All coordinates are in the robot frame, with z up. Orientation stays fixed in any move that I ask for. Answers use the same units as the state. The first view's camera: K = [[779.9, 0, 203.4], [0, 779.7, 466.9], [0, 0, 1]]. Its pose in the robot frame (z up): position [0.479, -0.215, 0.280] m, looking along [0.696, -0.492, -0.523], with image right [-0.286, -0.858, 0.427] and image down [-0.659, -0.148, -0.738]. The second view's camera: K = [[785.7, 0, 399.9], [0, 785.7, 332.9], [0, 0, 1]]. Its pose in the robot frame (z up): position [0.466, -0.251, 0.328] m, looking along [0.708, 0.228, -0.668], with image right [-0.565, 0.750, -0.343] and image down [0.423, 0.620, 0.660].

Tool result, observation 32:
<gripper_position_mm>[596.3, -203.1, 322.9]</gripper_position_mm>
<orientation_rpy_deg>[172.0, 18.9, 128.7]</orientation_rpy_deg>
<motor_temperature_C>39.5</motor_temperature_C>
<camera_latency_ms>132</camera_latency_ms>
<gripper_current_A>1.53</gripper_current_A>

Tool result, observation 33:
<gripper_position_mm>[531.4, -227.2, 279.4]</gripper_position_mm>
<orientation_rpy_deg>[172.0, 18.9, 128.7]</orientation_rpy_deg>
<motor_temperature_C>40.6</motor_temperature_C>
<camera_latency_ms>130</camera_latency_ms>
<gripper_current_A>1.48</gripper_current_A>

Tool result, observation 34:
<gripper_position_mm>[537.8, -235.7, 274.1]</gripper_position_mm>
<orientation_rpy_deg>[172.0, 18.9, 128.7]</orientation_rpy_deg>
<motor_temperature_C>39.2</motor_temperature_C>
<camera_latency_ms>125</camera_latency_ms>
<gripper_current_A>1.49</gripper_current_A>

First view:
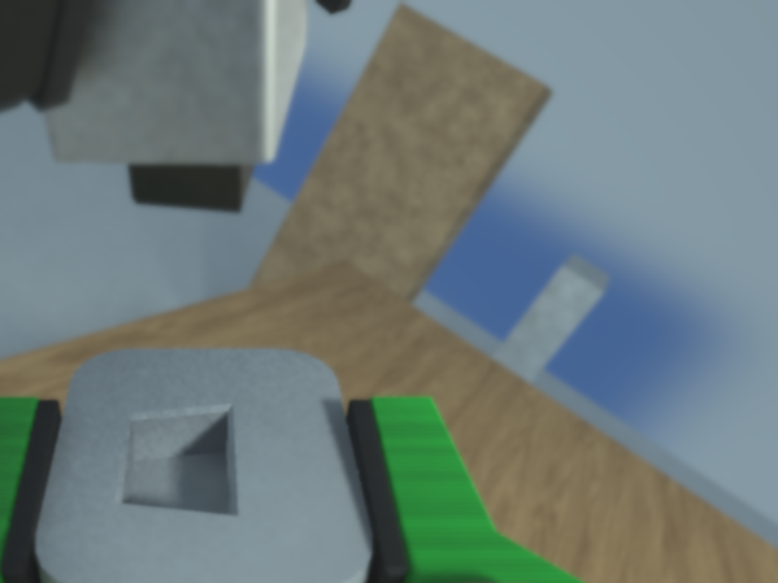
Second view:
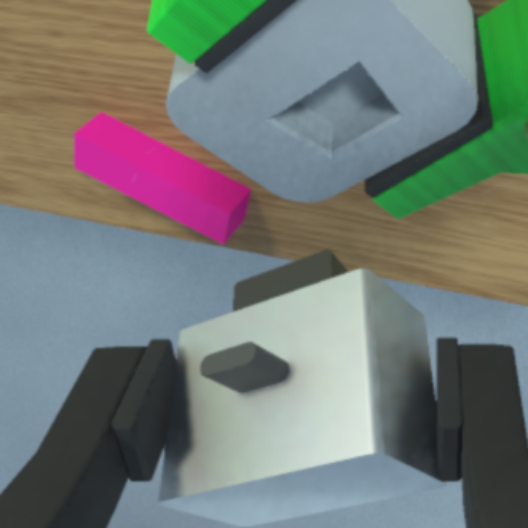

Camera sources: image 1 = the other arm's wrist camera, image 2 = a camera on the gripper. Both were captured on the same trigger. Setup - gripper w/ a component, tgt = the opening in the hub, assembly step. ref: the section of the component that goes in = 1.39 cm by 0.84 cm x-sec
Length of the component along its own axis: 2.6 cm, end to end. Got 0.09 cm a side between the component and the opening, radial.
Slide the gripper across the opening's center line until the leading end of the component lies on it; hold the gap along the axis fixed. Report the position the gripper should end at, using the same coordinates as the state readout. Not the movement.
[536.3, -233.0, 272.9]

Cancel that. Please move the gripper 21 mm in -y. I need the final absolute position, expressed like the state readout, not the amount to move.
[537.8, -256.7, 274.1]

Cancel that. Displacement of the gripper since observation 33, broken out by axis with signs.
[6.4, -8.5, -5.3]

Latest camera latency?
125 ms
